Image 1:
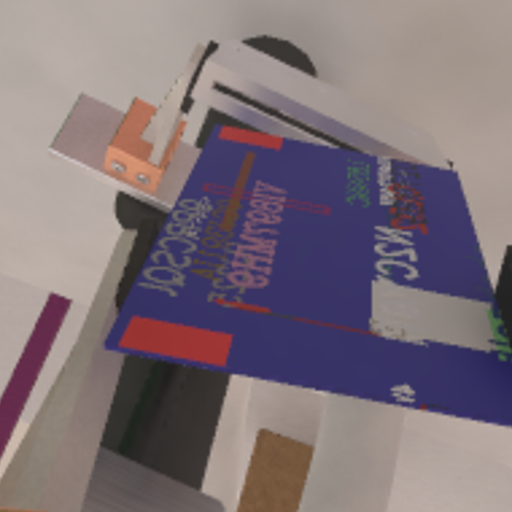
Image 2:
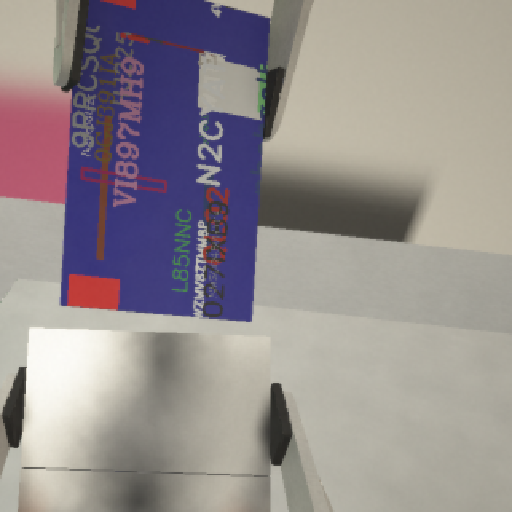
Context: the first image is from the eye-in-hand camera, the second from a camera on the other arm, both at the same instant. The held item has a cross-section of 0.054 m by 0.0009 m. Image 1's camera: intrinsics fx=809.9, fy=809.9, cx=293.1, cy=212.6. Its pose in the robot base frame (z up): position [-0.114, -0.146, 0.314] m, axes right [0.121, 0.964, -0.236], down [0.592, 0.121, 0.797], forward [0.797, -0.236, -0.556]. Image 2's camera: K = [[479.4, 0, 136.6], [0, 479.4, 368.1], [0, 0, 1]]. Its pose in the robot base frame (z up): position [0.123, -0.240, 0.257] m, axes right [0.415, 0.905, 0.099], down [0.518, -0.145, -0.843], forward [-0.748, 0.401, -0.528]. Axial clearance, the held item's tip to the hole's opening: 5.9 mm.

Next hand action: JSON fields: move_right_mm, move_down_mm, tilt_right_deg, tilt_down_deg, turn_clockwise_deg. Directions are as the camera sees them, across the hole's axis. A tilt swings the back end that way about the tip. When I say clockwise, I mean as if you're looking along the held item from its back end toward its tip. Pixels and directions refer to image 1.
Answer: {"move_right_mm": -2.5, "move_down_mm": -1.3, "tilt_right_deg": 2, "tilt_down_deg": -7, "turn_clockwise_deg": 15}
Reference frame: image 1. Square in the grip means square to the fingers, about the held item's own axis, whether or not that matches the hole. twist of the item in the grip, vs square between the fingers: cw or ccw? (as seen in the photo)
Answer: cw
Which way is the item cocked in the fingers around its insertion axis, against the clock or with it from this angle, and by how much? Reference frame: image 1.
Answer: With the clock, 8°
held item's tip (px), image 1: x=336, y=149
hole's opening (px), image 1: x=324, y=137
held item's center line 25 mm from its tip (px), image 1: x=332, y=194
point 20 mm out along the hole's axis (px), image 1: x=324, y=158
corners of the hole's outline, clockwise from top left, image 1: x=219, y=84, x=430, y=184, x=427, y=189, x=216, y=90
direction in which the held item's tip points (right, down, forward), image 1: [0.07, -0.41, 0.91]
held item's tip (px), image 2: x=160, y=314
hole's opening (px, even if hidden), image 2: x=149, y=335
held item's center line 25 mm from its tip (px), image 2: x=166, y=221
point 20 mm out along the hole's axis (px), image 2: x=151, y=263
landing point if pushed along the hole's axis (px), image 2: x=159, y=335
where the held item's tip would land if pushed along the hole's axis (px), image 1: x=335, y=143
